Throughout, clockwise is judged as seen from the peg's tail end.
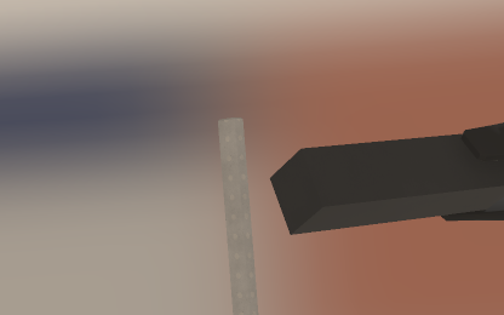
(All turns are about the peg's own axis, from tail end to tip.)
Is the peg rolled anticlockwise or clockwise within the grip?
anticlockwise
